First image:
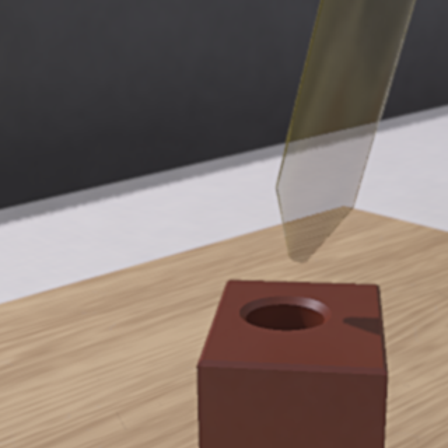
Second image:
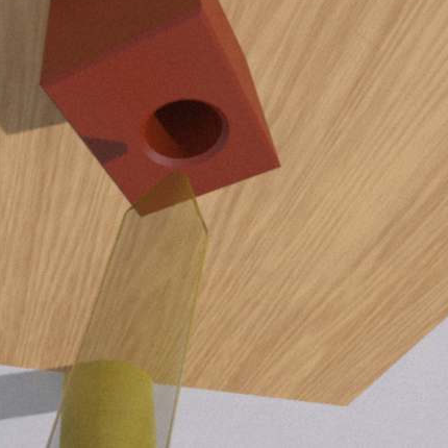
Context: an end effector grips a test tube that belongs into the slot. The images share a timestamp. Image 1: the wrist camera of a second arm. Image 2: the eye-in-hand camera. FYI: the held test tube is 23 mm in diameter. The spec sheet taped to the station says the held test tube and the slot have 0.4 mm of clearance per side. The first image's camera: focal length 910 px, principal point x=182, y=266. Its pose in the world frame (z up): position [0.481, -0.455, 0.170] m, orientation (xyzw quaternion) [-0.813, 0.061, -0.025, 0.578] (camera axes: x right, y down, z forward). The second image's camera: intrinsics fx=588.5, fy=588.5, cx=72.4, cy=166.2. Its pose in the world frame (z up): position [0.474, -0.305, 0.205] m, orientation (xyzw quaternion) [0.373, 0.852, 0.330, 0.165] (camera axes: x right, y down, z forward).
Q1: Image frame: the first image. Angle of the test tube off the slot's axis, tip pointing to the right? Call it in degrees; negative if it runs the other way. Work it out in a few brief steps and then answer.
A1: Tip at x=298, y=258
50 mm back along its center line: x=341, y=97
If it were straight, that would be at x=300, y=87
The difference has a component of 40.5 px to the right
At about 3.7 px/mm, that's 40.5 / 3.7 = 10.9 mm
Its back end leans asin(10.9 / 50) = 13° that way, so its tip points to the left
Answer: -13
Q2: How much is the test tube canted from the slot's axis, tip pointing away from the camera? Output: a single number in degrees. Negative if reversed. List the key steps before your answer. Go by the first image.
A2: If it were straight, the test tube would be seen about 71° from end-on
It's seen about 63° from end-on
Its back end leans 71 - 63 = 8° nearer to the camera, so its tip points further from the camera
Answer: 8
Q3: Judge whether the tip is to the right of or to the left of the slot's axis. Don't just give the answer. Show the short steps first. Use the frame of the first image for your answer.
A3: Tip at x=298, y=258, slot at x=285, y=312
Gap along the axis ≈ 17.6 mm
Pushed straight in, it lands at x=297, y=313
Its miss has a component of 12.3 px to the right
Scale that way ≈ 3.33 px/mm
Offset = 12.3 / 3.33 = 3.7 mm
Answer: right
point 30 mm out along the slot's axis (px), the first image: x=285, y=217
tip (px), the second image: x=178, y=178
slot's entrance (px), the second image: x=183, y=134
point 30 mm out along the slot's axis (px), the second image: x=195, y=206
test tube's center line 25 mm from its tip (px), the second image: x=161, y=243
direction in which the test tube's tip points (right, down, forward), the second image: [0.30, -0.65, 0.70]
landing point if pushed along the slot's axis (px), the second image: x=172, y=139
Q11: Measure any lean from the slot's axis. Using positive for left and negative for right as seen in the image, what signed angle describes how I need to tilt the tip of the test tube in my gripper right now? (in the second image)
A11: 15°
